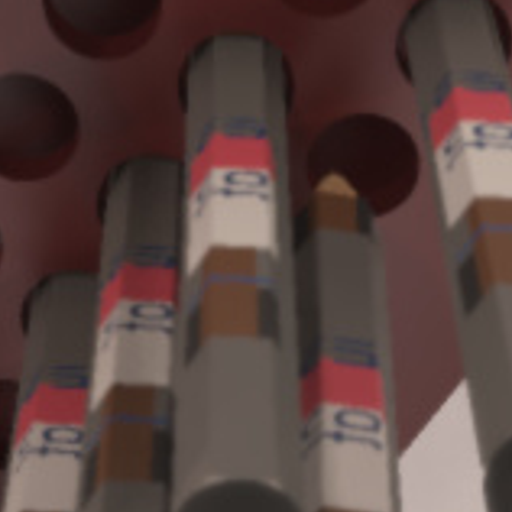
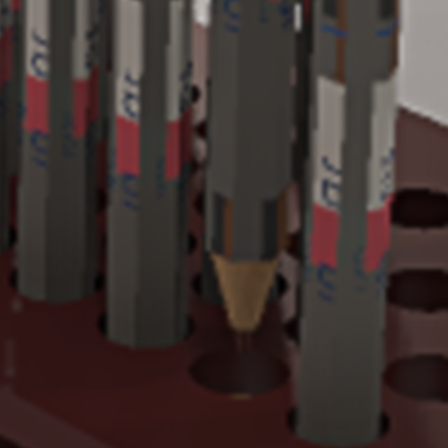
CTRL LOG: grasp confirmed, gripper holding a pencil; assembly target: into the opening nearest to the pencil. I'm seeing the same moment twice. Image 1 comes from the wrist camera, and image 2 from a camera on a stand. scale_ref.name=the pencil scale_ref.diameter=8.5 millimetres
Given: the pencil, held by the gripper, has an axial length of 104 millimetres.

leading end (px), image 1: [333, 174]
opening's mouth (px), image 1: [363, 167]
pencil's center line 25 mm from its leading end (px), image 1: [337, 304]
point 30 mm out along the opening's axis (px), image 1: [382, 323]
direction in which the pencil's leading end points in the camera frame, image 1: [0.01, -0.58, 0.81]
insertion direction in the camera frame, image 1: [-0.02, -0.58, 0.82]
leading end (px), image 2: [243, 350]
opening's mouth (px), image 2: [239, 371]
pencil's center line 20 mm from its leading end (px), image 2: [248, 176]
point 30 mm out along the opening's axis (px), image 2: [248, 111]
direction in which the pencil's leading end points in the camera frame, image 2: [0.07, 0.90, 0.43]
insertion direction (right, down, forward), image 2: [0.07, 0.89, 0.45]
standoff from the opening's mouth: 1 mm
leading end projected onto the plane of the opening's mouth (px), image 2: [242, 359]
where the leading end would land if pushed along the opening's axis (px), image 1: [332, 169]

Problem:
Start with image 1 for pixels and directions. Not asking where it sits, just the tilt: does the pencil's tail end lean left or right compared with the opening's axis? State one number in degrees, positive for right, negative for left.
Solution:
-1

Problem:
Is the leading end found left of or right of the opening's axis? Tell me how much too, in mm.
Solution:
3 mm left
